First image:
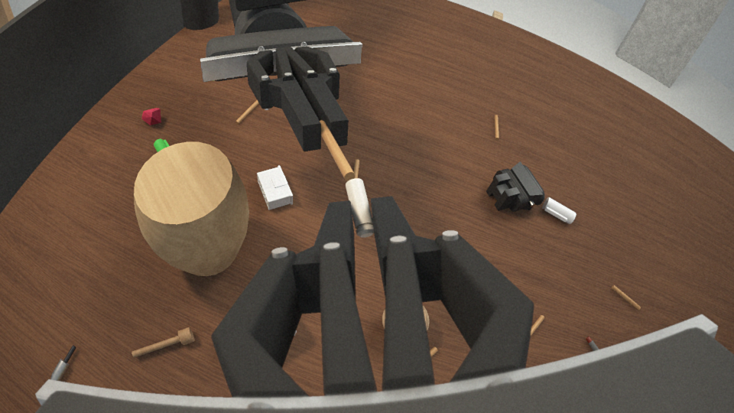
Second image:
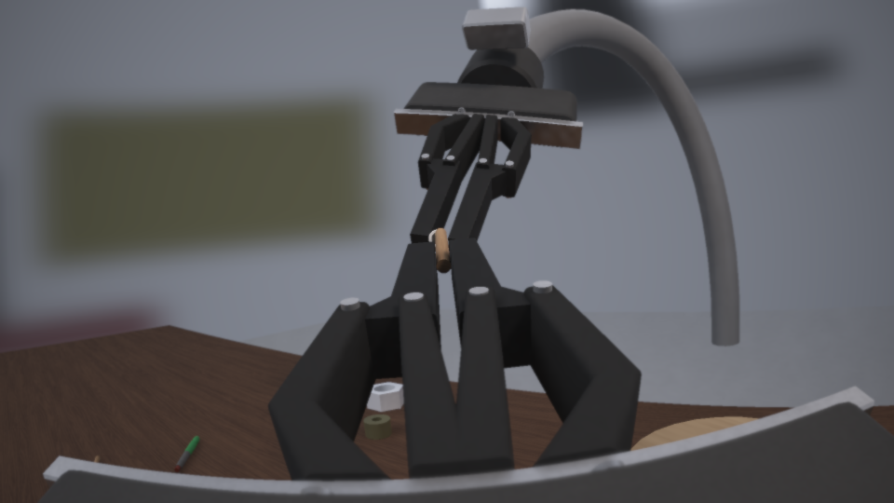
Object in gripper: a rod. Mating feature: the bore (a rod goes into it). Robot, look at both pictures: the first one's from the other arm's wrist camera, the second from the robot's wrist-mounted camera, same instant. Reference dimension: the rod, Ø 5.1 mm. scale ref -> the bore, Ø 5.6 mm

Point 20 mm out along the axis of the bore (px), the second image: (432, 229)
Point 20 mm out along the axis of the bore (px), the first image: (345, 145)
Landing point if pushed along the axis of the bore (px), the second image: (441, 234)
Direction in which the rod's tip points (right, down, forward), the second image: [-0.01, -0.28, 0.96]
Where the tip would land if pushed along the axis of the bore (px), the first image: (350, 181)
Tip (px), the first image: (349, 176)
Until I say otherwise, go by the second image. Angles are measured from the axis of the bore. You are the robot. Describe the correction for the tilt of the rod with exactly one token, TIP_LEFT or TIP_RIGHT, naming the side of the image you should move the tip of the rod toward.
TIP_RIGHT
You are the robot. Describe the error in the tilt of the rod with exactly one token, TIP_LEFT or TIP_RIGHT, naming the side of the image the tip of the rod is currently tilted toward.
TIP_LEFT
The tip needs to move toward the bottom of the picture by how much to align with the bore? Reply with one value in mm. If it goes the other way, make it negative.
2
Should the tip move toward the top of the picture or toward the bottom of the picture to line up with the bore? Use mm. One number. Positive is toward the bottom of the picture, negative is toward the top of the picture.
2
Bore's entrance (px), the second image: (437, 238)
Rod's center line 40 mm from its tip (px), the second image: (443, 259)
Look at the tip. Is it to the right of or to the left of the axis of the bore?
Right
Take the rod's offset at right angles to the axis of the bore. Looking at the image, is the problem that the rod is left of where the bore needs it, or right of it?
It's right of it.
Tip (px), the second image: (440, 233)
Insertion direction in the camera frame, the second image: [0.10, 0.15, 0.98]
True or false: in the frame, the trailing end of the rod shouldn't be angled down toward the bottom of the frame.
True
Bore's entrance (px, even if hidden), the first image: (354, 182)
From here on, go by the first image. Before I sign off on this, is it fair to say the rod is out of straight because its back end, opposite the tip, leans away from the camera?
Yes
